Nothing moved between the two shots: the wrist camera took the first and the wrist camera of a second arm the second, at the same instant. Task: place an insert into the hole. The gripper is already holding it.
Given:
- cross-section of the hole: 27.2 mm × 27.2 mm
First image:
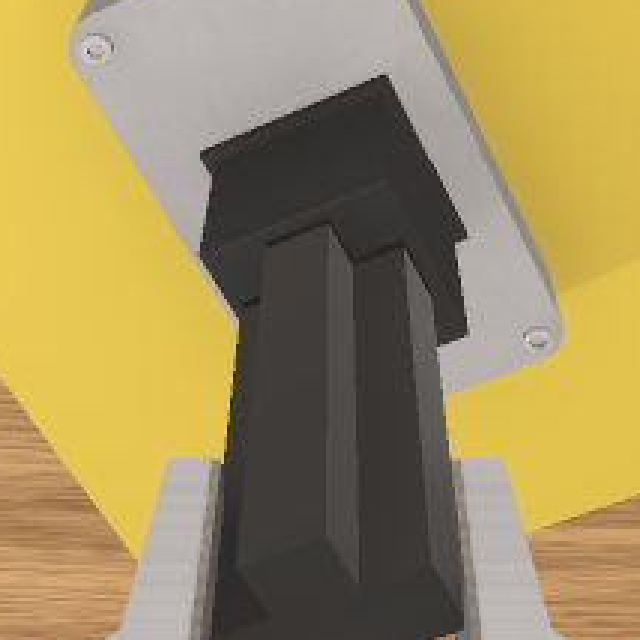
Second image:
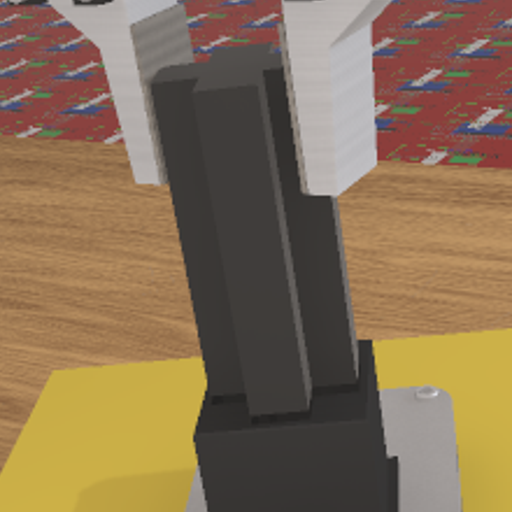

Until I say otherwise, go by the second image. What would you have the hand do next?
It's lined up and straight, so slide it straight in.

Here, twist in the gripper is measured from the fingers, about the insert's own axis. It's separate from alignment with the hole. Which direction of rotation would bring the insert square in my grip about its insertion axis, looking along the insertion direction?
Clockwise
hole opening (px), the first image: (336, 297)
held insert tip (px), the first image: (335, 304)
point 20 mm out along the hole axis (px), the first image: (336, 385)
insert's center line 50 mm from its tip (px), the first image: (336, 570)
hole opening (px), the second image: (286, 384)
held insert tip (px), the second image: (285, 375)
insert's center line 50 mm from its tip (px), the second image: (242, 115)
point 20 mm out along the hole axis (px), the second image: (270, 286)
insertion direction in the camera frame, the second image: [0.14, 0.90, 0.40]
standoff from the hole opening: 1.8 mm
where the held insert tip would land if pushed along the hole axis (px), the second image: (286, 384)
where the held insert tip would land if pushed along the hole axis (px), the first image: (335, 297)
